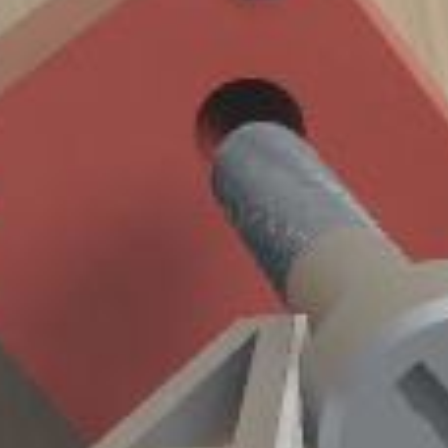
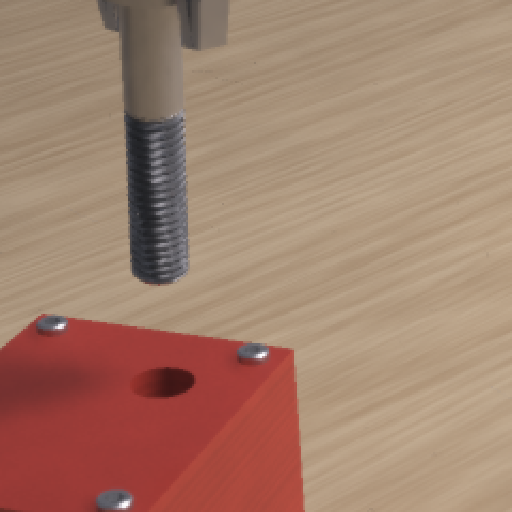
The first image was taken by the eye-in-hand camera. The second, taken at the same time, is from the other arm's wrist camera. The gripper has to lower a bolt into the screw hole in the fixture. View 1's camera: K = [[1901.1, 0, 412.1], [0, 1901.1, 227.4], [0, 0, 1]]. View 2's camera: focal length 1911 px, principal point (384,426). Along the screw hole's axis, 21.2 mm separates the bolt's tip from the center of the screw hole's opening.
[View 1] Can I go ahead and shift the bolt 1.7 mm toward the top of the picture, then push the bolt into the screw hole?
Not yet. That move goes the wrong way. Swing the bolt's rear end 10° left, pivoting on its tip. Shift the bolt 1.7 mm toward the bottom of the picture. Then push it straight in.

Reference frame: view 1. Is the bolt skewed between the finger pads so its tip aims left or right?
left
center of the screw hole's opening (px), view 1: (249,132)
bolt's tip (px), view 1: (259,171)
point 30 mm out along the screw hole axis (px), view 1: (262,215)
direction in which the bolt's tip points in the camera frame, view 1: [-0.29, -0.31, 0.91]
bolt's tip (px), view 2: (160,270)
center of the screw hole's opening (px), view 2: (162,382)
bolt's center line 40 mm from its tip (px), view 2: (152,58)
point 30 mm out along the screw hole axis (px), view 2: (146,224)
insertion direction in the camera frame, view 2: [0.04, 0.87, 0.49]
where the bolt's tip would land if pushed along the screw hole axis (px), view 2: (171,380)
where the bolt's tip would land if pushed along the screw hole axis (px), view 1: (251,116)
